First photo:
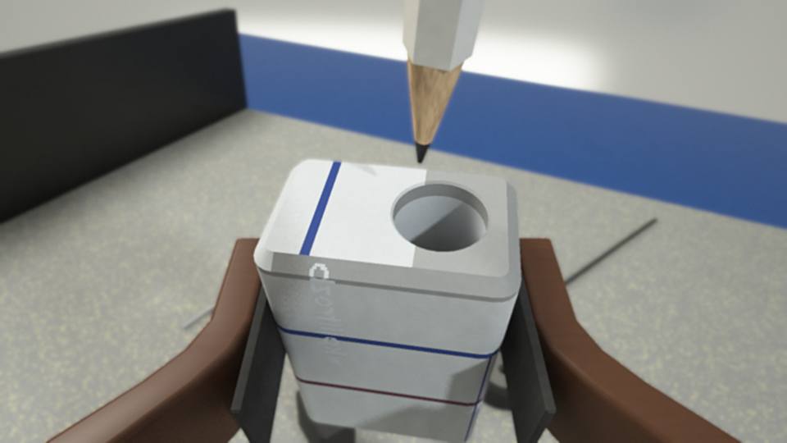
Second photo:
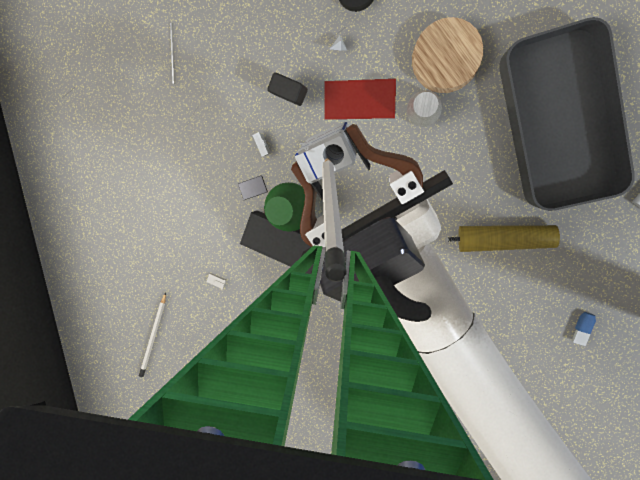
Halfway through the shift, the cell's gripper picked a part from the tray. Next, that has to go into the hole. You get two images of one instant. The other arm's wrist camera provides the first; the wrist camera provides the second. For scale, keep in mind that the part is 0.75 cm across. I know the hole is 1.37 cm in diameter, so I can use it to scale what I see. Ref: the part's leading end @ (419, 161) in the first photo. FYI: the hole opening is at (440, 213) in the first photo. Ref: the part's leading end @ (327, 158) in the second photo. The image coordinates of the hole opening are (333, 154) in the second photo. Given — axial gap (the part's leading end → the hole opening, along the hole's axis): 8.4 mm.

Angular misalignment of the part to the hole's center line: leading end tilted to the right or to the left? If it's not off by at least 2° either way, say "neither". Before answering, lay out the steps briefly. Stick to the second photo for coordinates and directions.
Leading end at (327, 158)
50 mm back along its center line: (329, 184)
If it were straight, that would be at (317, 178)
The difference has a component of 11.4 px to the right
At about 1.84 px/mm, that's 11.4 / 1.84 = 6.2 mm
Its tail end leans asin(6.2 / 50) = 7° that way, so its leading end points to the left
Answer: left

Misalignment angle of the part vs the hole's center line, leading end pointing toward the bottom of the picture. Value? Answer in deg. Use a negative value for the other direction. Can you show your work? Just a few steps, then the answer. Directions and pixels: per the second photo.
Leading end at (327, 158)
50 mm back along its center line: (329, 184)
If it were straight, that would be at (317, 178)
The difference has a component of 6.2 px toward the bottom of the picture
At about 1.8 px/mm, that's 6.2 / 1.8 = 3.4 mm
Its tail end leans asin(3.4 / 50) = 4° that way, so its leading end points toward the top of the picture
Answer: -4

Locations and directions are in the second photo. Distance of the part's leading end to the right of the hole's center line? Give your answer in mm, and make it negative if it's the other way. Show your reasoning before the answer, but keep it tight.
Leading end at (327, 158), hole at (333, 154)
Gap along the axis ≈ 8.4 mm
Pushed straight in, it lands at (328, 155)
Its miss has a component of 5.2 px to the left
Scale that way ≈ 1.51 px/mm
Offset = 5.2 / 1.51 = 3.4 mm
Answer: -3.4

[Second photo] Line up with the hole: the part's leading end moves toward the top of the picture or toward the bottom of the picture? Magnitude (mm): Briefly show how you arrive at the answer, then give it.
Leading end at (327, 158), hole at (333, 154)
Gap along the axis ≈ 8.4 mm
Pushed straight in, it lands at (328, 155)
Its miss has a component of 1.0 px toward the bottom of the picture
Scale that way ≈ 1.51 px/mm
Offset = 1.0 / 1.51 = 0.7 mm
Answer: 0.7 mm up
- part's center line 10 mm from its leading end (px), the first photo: (429, 100)
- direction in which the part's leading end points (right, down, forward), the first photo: [-0.06, 0.59, 0.80]
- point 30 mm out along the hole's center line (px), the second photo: (329, 165)
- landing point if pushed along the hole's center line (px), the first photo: (417, 207)
